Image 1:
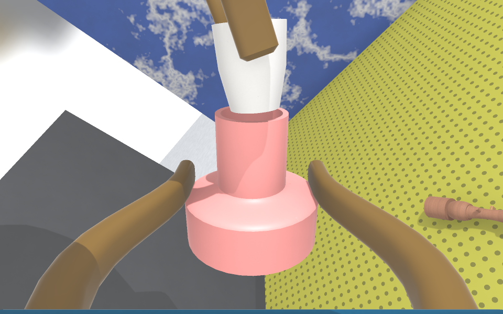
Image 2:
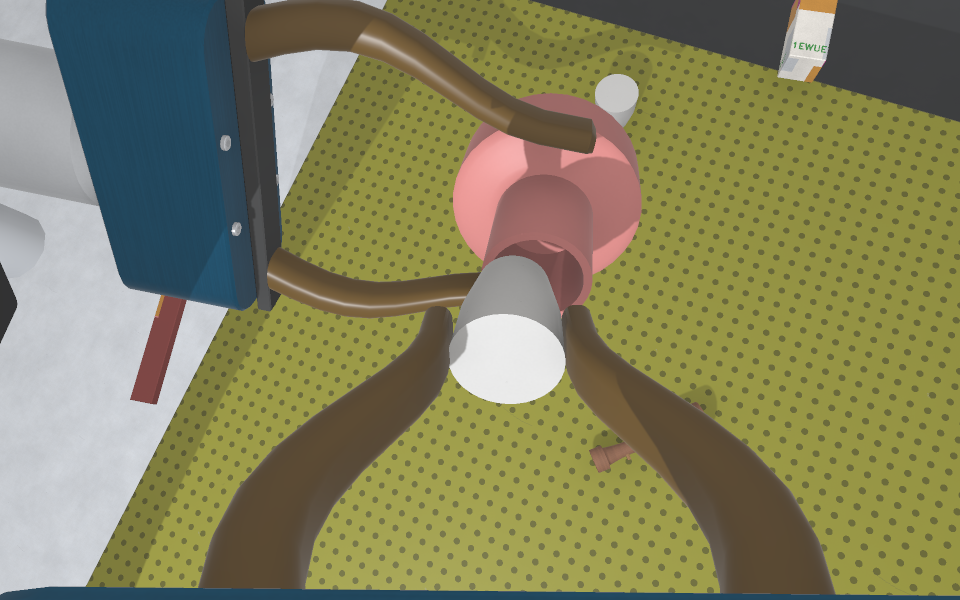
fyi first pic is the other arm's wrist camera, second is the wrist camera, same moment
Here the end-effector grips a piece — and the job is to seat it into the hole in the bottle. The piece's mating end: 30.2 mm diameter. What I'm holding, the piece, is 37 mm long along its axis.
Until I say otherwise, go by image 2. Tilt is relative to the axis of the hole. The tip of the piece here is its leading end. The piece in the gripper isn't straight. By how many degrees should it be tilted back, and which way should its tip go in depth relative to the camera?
4.0°, tip toward the camera
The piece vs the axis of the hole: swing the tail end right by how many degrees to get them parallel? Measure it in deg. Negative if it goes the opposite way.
-2.5
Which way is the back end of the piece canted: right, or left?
It's canted right.
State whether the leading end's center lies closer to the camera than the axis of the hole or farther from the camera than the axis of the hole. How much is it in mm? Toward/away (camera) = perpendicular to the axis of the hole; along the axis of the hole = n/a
1 mm farther
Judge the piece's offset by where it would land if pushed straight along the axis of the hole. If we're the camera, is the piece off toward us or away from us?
away from us
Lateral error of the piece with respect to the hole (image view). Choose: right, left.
Left
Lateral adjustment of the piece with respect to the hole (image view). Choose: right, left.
Right
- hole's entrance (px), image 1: (251, 112)
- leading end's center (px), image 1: (254, 108)
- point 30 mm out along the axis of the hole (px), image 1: (251, 47)
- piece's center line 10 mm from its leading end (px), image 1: (253, 86)
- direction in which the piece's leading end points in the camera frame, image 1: [0.07, 0.94, 0.34]
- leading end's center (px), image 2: (513, 286)
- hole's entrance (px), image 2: (536, 279)
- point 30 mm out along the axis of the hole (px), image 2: (527, 342)
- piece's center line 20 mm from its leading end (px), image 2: (509, 323)
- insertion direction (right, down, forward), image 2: [0.15, -0.62, 0.77]
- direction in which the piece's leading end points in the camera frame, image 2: [0.10, -0.57, 0.81]
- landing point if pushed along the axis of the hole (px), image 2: (514, 279)
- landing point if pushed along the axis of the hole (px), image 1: (254, 116)
